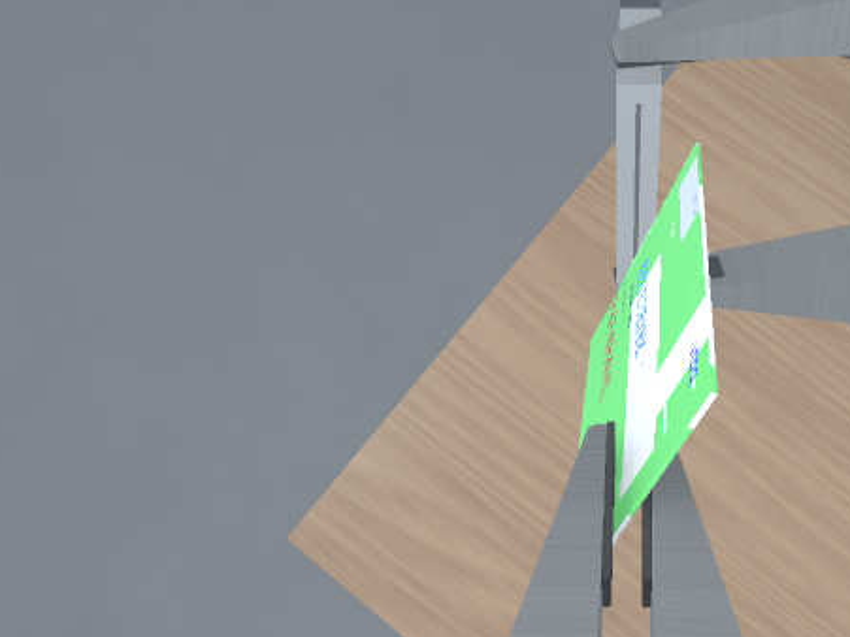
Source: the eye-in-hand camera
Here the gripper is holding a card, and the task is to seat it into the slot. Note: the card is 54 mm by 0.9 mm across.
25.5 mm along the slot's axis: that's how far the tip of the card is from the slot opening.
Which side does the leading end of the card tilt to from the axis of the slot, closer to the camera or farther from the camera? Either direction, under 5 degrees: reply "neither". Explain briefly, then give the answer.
If it were straight, the card would be seen about 39° from end-on
It's seen about 28° from end-on
Its tail end leans 39 - 28 = 11° closer to the camera, so its leading end points farther from the camera
Answer: farther
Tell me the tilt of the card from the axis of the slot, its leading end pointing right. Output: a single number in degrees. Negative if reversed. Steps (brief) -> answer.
Leading end at (640, 250)
50 mm back along its center line: (634, 380)
If it were straight, that would be at (638, 416)
The difference has a component of 4.1 px left
At about 5.27 px/mm, that's 4.1 / 5.27 = 0.8 mm
Its tail end leans asin(0.8 / 50) = 1° that way, so its leading end points right
Answer: +1
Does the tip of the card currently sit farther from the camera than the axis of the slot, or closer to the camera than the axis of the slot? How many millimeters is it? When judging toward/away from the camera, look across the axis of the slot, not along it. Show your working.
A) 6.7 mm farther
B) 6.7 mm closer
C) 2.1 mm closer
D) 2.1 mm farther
Leading end at (640, 250), slot at (636, 206)
Gap along the axis ≈ 25.5 mm
Pushed straight in, it lands at (641, 183)
Its miss has a component of 23.3 px closer to the camera
Scale that way ≈ 3.47 px/mm
Offset = 23.3 / 3.47 = 6.7 mm
Answer: B
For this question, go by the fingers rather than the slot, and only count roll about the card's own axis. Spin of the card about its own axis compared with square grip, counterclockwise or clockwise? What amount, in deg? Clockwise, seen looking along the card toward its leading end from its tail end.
25 degrees clockwise
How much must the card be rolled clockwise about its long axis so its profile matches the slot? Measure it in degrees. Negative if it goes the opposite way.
-25
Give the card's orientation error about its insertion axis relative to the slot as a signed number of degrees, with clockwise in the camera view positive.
25°
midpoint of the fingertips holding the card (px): (628, 437)
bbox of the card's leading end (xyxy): [593, 148, 696, 336]
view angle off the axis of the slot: 36 degrees
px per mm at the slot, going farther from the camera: 3.4
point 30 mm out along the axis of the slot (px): (635, 286)
